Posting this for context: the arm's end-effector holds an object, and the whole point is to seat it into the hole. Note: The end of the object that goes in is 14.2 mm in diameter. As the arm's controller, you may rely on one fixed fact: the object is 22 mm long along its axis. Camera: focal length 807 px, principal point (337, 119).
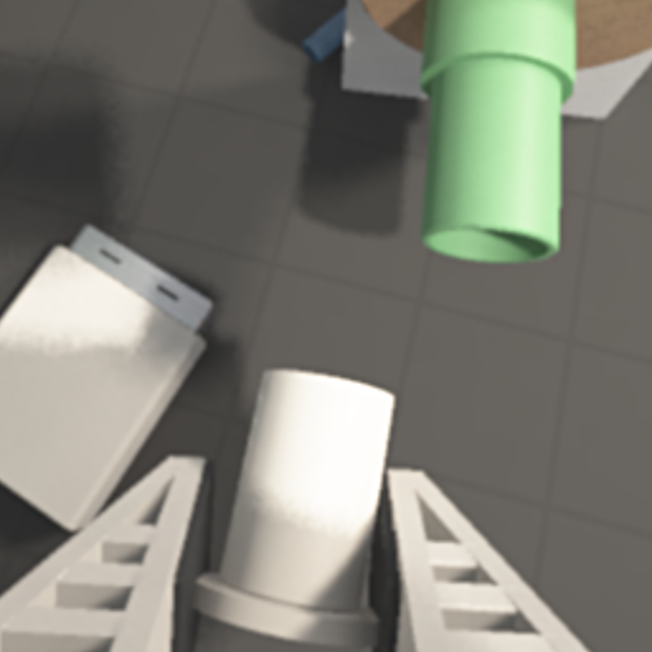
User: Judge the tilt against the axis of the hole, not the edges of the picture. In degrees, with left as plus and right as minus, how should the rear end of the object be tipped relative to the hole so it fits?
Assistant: -4°
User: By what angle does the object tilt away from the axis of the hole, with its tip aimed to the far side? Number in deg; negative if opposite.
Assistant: 2
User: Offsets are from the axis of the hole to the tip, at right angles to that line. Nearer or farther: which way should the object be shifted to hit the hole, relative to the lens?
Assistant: Farther
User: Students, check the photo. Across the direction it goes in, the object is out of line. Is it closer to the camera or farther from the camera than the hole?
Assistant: Closer
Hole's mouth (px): (488, 246)
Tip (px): (328, 385)
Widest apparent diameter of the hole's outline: 120 px
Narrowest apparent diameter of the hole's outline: 31 px
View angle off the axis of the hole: 75 deg
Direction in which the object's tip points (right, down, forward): [0.19, -0.89, 0.41]
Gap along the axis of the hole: 23.4 mm
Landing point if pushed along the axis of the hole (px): (352, 181)
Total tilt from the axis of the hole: 5 deg
